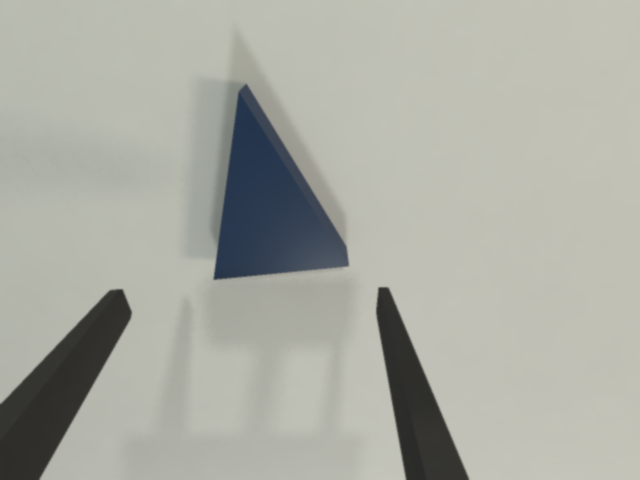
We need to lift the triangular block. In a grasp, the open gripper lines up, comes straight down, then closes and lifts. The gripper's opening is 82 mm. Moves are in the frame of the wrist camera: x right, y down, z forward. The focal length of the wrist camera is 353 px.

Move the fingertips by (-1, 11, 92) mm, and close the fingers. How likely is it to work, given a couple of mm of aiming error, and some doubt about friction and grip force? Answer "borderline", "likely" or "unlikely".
unlikely

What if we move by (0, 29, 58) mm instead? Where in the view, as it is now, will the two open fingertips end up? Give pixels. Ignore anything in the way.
(191, 339) and (358, 338)

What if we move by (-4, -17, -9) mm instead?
(100, 250) and (369, 247)
